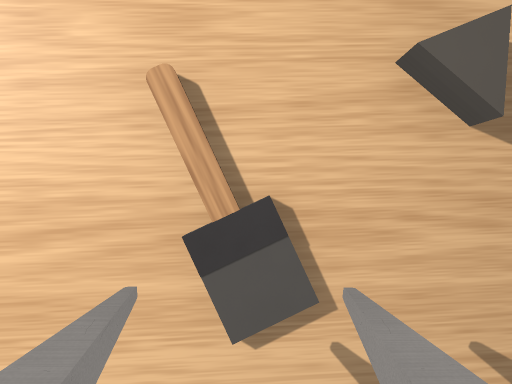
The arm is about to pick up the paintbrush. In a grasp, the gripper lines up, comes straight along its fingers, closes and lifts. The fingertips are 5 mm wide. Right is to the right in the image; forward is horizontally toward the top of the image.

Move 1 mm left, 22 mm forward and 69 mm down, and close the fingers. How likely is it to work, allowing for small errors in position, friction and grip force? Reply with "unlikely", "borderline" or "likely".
borderline
